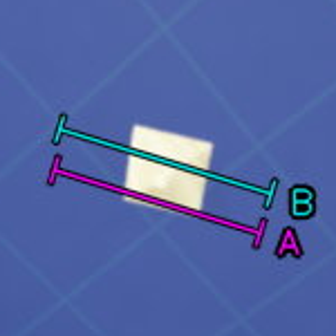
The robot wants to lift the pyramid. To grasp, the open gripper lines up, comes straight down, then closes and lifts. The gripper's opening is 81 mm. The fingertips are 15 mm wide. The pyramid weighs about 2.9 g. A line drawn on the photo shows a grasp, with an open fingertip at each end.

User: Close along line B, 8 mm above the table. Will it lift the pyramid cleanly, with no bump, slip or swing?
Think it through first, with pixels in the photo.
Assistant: Open fingertips: (59, 129) and (270, 193)
Way in: clear.
The fingers overlap it by 6 mm from their tips.
They meet a corner or a slope.
That's too steep for friction to hold.
Answer: No.
